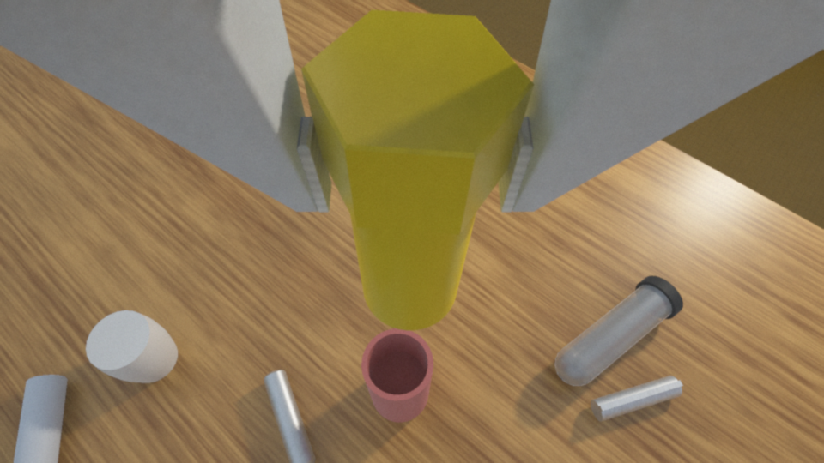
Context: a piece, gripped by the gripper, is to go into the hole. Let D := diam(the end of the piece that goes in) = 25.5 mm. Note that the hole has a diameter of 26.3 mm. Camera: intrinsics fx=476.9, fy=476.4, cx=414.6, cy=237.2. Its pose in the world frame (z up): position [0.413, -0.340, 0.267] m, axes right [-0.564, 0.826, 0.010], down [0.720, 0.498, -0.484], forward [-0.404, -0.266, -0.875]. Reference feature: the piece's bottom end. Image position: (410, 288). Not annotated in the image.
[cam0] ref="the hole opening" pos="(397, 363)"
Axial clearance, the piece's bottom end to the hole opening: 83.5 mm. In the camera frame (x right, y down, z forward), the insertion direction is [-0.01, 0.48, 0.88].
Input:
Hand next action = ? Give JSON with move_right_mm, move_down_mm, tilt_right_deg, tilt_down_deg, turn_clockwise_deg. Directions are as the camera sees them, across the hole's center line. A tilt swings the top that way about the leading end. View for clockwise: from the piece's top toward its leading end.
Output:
{"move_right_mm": -5.3, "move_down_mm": -0.5, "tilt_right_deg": -1, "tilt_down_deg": 2, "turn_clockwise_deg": 0}
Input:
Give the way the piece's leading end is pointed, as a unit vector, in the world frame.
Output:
[0.03, 0.01, -1.00]
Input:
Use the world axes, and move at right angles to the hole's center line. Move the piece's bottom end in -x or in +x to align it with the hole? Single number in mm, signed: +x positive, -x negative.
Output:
2.6
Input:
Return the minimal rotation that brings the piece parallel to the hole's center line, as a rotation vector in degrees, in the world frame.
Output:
[0, 2, 0]
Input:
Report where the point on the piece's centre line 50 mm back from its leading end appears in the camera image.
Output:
(413, 176)
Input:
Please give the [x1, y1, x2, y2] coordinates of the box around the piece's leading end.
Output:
[370, 254, 448, 325]
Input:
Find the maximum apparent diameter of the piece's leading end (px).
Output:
78 px
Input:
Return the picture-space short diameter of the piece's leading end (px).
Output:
71 px
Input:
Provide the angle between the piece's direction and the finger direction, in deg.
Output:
3°
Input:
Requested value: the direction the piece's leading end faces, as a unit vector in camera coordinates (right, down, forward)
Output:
[-0.02, 0.51, 0.86]
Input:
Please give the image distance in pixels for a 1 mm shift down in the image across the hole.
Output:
2.3
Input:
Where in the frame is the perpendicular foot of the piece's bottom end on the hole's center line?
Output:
(390, 286)
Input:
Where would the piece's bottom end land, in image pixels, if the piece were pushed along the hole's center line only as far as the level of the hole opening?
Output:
(409, 364)
